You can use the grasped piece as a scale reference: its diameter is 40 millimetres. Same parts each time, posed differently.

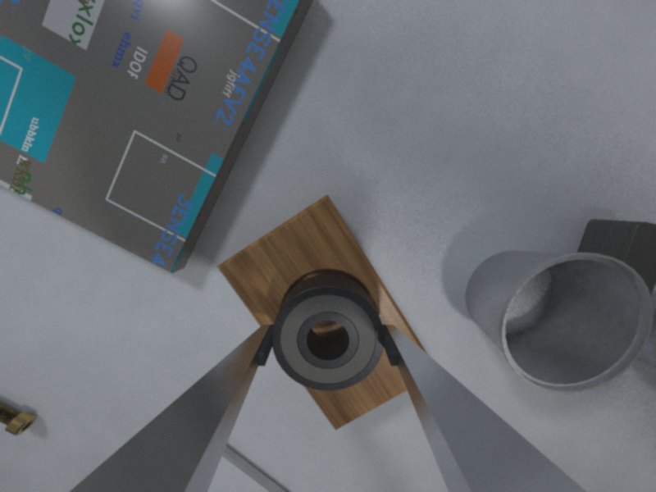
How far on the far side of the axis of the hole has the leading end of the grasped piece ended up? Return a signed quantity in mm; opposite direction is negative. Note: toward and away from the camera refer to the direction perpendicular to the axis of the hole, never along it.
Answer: 0.1
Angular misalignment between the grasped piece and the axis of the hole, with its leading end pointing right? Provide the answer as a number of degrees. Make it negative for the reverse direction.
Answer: 0.0
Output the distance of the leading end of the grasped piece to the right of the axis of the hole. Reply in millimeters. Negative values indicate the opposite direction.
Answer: 0.0
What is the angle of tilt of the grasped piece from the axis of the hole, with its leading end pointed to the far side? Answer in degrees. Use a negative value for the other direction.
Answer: 0.0
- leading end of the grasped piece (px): [328, 320]
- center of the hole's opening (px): [328, 315]
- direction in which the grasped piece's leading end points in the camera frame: [0.00, -0.16, 0.99]

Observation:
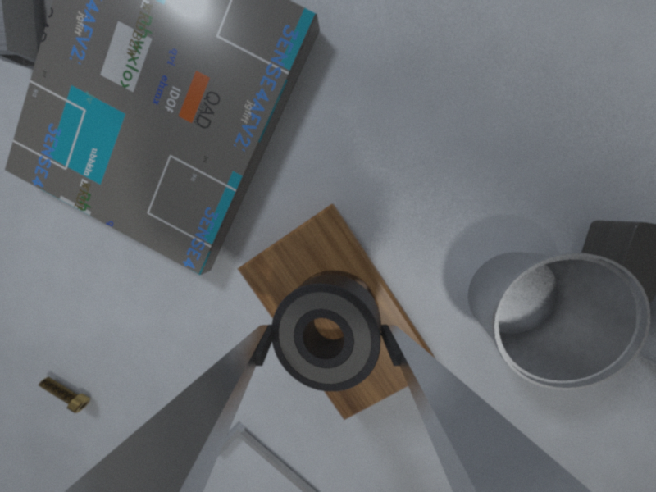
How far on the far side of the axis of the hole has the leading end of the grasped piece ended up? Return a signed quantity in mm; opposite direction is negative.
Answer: -2.8
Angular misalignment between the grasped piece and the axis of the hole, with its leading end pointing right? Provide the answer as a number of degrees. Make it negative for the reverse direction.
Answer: 7.4
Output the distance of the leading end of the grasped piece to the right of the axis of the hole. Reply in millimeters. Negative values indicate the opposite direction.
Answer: -0.5
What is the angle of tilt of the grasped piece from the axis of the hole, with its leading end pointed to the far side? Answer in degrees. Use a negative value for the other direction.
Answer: 0.7
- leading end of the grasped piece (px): [332, 321]
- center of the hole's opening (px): [334, 313]
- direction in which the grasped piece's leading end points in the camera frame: [0.21, -0.10, 0.97]

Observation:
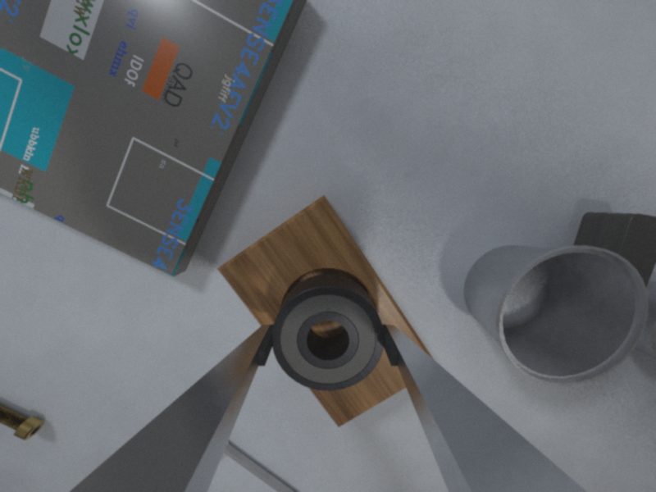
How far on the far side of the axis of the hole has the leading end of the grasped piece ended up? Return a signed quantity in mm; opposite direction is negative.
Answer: 0.0
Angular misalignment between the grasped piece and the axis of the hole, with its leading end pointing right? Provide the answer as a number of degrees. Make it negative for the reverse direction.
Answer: 0.0
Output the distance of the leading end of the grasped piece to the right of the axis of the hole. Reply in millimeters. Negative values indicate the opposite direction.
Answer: 0.0
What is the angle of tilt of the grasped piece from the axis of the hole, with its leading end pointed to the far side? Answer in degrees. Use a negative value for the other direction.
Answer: 0.0
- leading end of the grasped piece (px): [328, 320]
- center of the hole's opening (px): [328, 314]
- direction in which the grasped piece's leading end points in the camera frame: [0.00, -0.16, 0.99]

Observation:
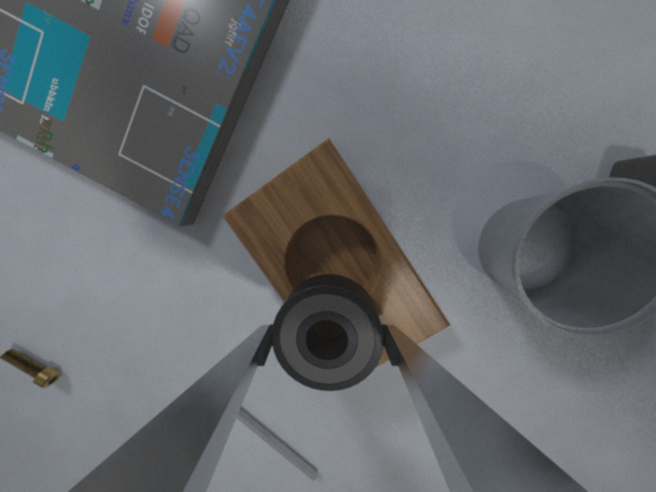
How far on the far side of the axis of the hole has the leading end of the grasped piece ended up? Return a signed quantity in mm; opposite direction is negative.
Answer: 22.5
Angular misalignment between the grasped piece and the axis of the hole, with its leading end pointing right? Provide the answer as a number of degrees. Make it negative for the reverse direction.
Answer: 0.0
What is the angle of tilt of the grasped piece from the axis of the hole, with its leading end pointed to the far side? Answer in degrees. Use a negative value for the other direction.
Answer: 0.2
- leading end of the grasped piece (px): [329, 321]
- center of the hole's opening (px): [332, 264]
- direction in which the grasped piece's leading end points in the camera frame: [0.06, -0.15, 0.99]

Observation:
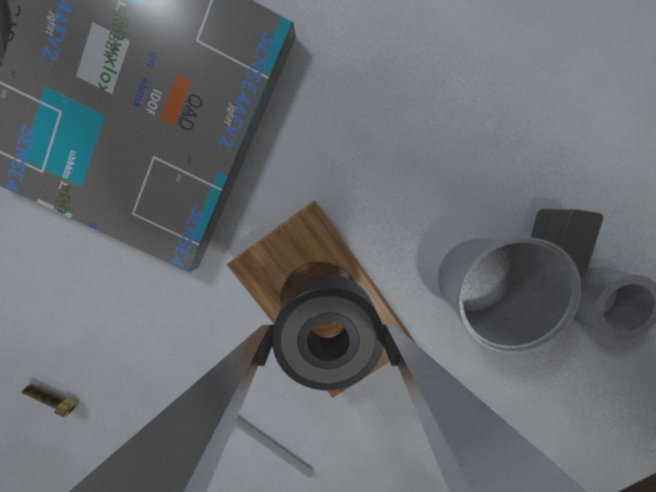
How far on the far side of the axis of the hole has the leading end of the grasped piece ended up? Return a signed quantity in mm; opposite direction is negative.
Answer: -2.2
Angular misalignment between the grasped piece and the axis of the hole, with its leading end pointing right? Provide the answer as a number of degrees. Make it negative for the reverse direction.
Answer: -1.9
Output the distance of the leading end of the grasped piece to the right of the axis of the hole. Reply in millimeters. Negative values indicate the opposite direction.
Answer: 3.5
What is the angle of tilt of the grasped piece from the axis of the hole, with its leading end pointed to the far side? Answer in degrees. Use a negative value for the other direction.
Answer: -1.5
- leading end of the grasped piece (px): [327, 320]
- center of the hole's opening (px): [320, 301]
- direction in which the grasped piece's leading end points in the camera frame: [-0.03, -0.19, 0.98]

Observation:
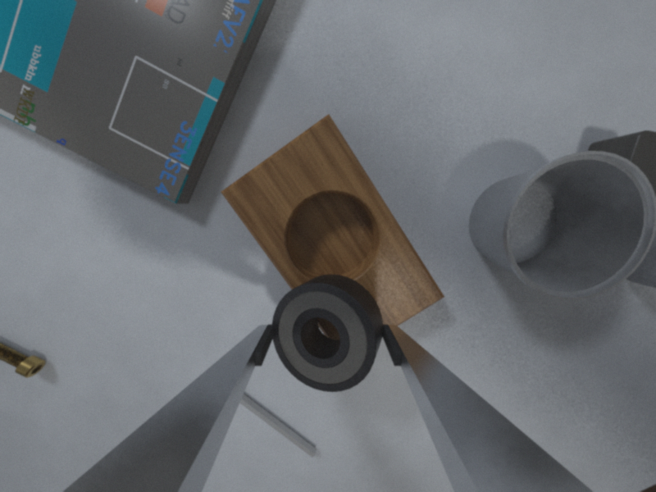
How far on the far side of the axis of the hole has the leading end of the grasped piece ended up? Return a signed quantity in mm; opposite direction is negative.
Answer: 32.8
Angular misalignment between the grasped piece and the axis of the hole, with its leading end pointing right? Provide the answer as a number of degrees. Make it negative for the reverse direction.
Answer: 19.7
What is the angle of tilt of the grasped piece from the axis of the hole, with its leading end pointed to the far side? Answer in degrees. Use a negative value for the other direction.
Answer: 5.0
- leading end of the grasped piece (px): [334, 321]
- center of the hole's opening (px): [332, 239]
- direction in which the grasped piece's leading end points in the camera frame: [0.34, -0.09, 0.93]

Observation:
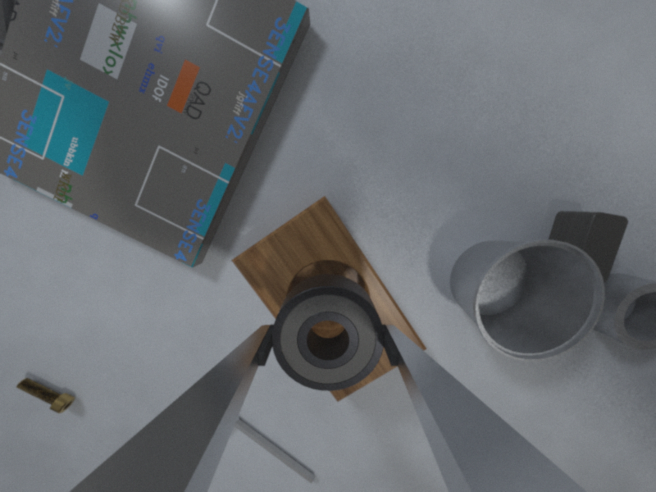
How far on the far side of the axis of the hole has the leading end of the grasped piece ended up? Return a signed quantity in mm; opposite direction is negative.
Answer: 0.1
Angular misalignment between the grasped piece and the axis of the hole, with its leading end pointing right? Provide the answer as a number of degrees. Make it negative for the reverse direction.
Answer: -0.4
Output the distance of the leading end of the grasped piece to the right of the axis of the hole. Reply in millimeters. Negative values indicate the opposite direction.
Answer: 0.1
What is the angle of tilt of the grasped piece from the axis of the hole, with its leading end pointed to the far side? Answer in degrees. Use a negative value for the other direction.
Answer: 0.1
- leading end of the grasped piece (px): [328, 320]
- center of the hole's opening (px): [328, 300]
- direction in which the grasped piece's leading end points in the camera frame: [0.00, -0.16, 0.99]
